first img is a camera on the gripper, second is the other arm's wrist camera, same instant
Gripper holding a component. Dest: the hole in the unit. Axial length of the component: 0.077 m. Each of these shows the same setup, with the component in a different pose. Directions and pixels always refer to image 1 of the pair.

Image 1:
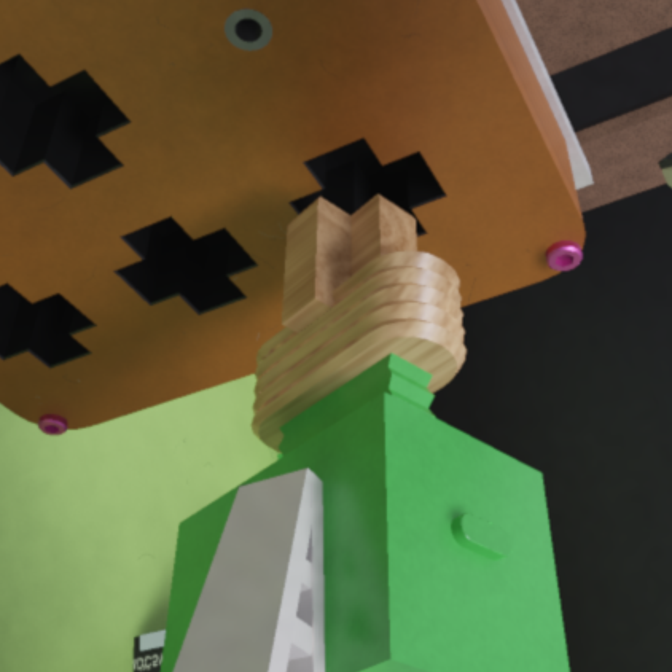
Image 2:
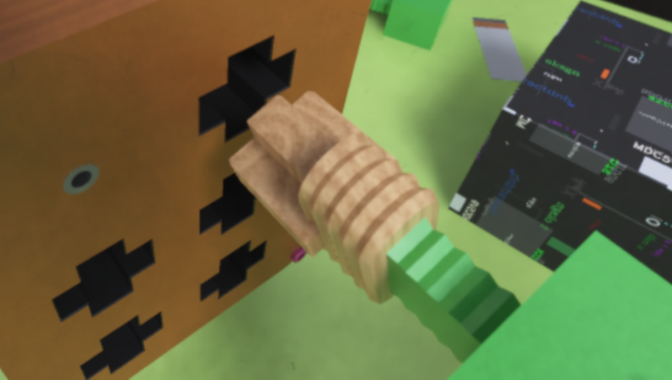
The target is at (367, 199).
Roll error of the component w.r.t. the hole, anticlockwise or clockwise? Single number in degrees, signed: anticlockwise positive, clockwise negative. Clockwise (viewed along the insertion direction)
21.0
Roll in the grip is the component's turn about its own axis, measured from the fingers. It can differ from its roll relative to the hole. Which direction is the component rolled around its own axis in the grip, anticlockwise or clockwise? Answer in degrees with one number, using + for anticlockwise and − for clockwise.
21.0
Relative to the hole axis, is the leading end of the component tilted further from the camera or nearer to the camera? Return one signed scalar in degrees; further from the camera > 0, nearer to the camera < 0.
0.0
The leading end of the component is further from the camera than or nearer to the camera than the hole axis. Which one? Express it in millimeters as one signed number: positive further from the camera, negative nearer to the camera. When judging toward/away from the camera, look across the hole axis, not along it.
-1.1
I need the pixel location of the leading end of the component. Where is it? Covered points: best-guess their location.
(353, 238)
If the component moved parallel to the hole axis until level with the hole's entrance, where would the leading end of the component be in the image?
(353, 194)
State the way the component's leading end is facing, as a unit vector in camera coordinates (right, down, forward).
[0.00, -0.78, 0.63]

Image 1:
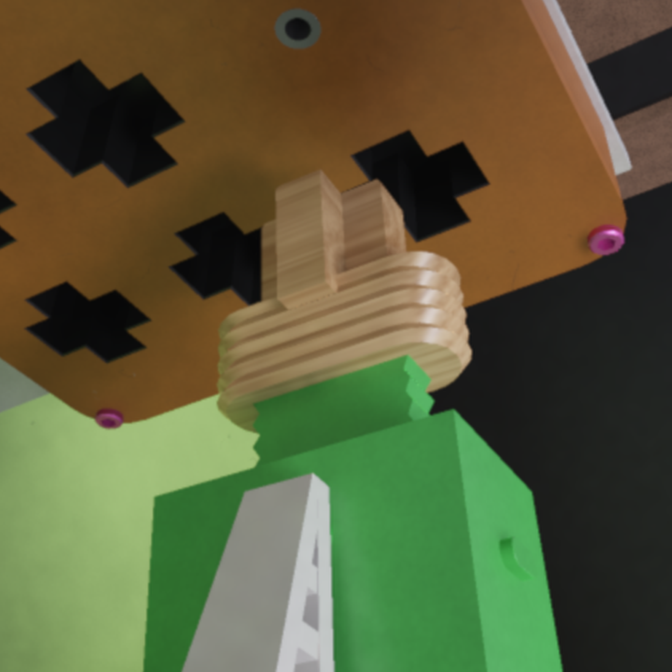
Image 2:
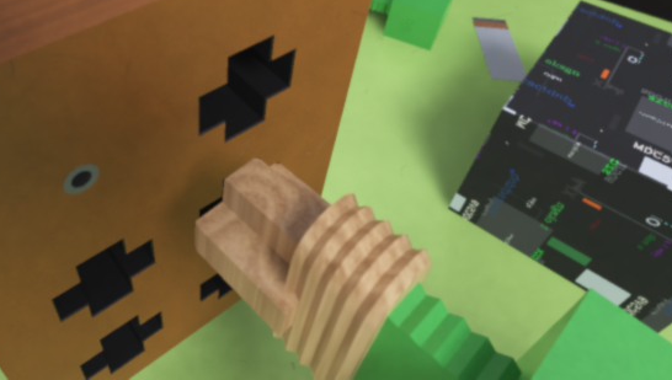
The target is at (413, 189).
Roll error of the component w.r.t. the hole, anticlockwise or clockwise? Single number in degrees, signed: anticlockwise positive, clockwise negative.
-2.3
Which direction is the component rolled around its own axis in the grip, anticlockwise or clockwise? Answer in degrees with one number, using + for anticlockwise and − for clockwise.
0.0
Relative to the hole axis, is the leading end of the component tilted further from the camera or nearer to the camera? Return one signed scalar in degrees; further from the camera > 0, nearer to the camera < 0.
-5.2
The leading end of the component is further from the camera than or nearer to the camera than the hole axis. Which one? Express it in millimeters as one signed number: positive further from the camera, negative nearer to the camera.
-9.7
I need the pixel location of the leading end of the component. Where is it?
(331, 215)
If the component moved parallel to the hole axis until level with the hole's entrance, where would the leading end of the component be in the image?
(332, 148)
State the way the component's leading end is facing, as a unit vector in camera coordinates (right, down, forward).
[-0.06, -0.83, 0.56]

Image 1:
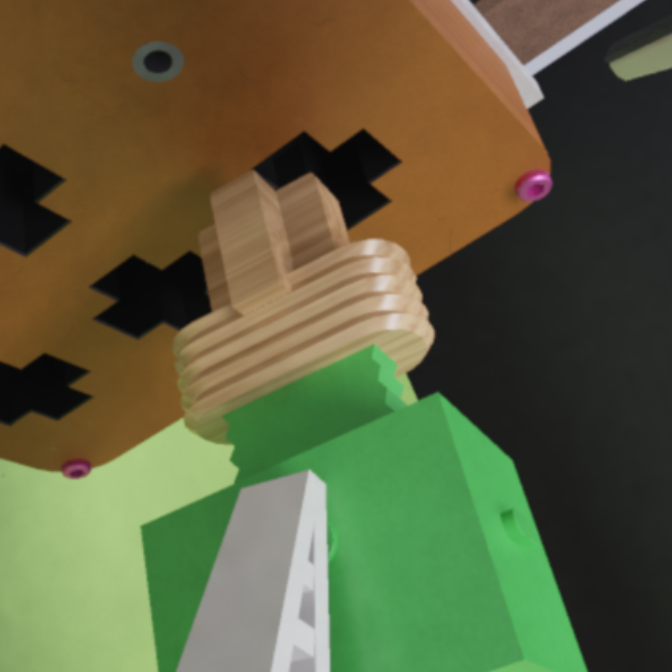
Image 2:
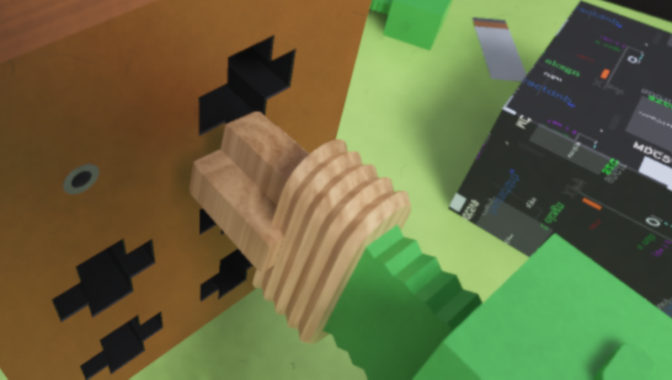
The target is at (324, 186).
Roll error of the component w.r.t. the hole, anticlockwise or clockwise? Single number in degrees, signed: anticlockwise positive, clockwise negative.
-9.2
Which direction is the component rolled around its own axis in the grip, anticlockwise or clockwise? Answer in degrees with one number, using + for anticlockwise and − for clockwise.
0.8
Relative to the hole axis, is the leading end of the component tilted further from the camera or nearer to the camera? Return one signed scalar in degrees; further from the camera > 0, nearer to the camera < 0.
-1.3
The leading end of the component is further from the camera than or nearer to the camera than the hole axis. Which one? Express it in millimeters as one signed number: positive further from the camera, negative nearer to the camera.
-5.3
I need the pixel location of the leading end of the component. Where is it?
(266, 214)
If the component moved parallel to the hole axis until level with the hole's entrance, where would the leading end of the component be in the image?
(259, 179)
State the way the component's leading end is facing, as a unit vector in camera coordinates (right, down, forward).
[-0.23, -0.82, 0.53]

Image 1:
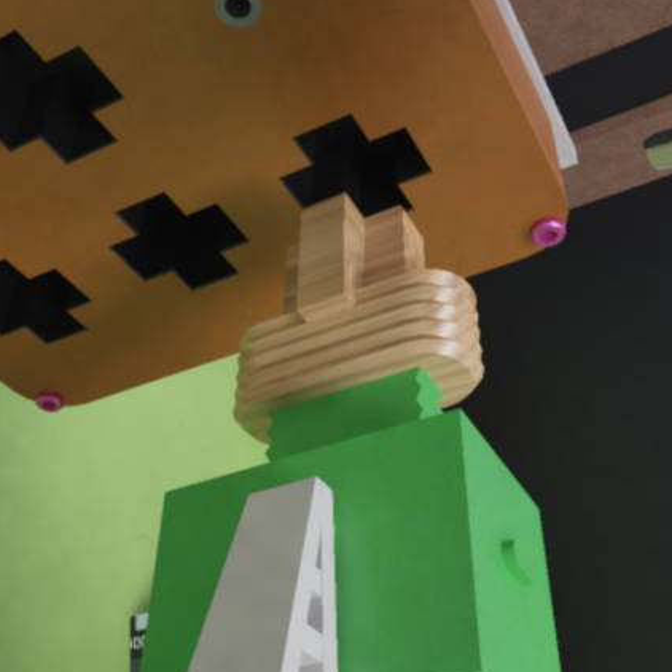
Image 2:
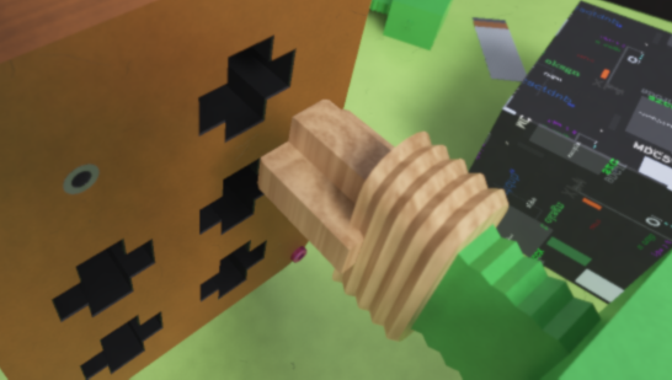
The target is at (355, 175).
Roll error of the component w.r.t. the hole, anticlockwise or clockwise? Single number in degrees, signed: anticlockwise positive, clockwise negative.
0.0
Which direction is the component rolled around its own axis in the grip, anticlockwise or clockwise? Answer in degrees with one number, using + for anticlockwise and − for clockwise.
0.0
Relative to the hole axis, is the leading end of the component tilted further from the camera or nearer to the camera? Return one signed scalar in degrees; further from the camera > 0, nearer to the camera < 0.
0.0
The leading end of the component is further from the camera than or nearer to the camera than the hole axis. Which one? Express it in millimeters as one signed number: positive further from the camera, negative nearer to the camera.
-1.1
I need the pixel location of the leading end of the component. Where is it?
(354, 240)
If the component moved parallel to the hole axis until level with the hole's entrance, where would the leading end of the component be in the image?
(354, 170)
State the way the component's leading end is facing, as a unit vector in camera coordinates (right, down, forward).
[0.00, -0.78, 0.63]

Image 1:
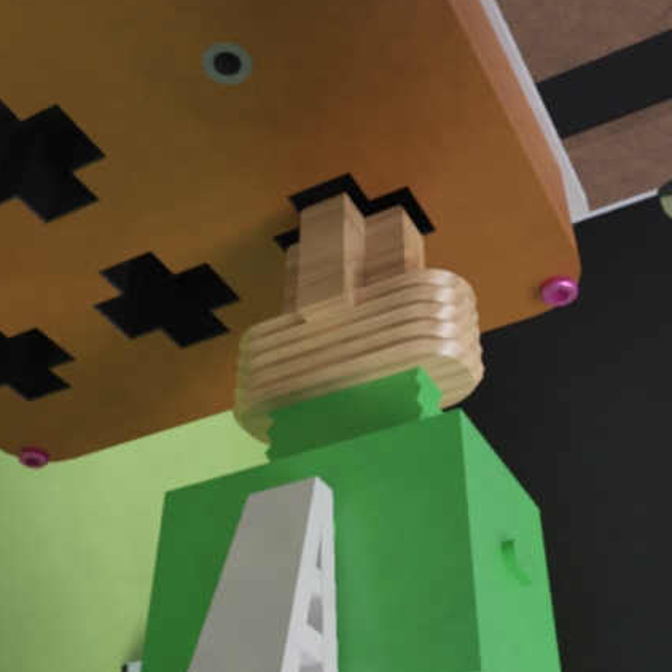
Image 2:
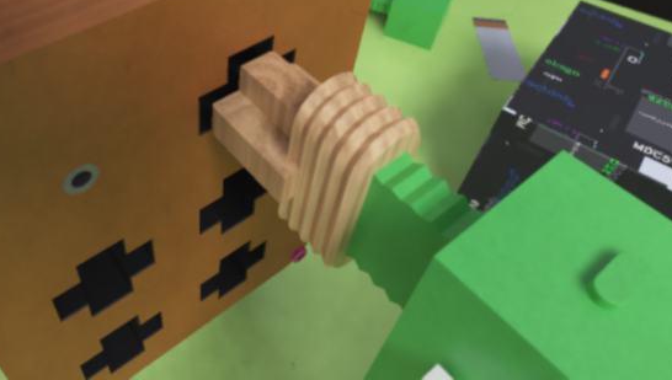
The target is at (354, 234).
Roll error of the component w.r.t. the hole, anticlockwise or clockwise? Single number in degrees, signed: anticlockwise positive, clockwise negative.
0.0
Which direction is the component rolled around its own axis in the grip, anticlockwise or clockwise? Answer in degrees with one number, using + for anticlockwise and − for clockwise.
0.0
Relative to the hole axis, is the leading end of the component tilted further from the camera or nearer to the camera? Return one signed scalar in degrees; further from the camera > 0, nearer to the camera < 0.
0.0
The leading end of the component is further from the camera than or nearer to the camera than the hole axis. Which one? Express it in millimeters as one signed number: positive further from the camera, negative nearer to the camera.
0.0
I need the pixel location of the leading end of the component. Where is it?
(354, 240)
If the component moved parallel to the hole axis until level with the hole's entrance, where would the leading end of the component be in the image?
(354, 234)
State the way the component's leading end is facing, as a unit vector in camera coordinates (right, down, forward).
[0.00, -0.78, 0.63]
